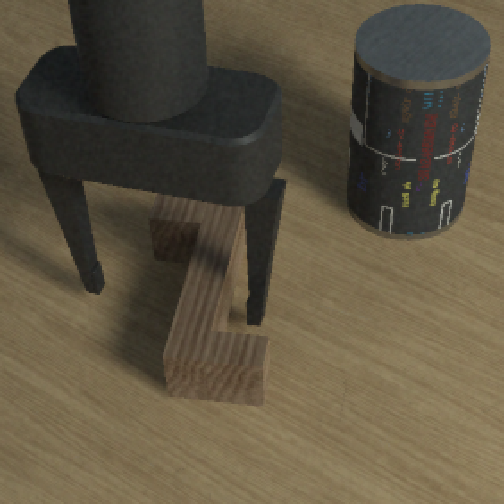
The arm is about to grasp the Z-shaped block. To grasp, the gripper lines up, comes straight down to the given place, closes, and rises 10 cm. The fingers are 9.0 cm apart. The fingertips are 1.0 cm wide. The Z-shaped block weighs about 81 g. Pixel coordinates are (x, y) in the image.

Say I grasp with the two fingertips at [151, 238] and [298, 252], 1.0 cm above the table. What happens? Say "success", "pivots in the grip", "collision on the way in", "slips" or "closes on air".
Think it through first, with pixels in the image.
Way in: clear.
The fingers overlap it by 2.3 cm from their tips.
Width at the pads: 5.4 cm
Once gripped, the pads press on it about 5° from head-on.
Weight: about 81 g
Center of mass: [207, 295], 5.0 cm horizontally from the middle of where it's gripped
The pads can hold that.
Answer: success
